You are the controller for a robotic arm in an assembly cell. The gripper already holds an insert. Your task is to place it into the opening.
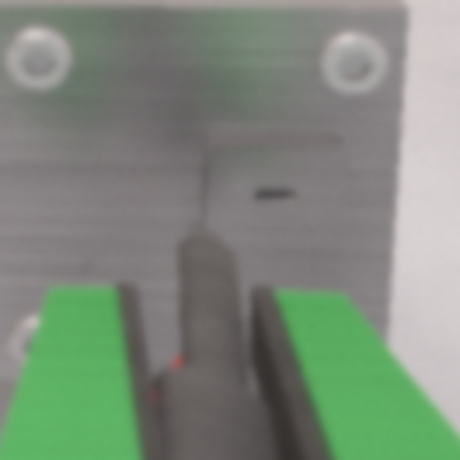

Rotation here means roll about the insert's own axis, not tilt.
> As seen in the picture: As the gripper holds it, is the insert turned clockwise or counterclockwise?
clockwise
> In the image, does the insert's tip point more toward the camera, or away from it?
away
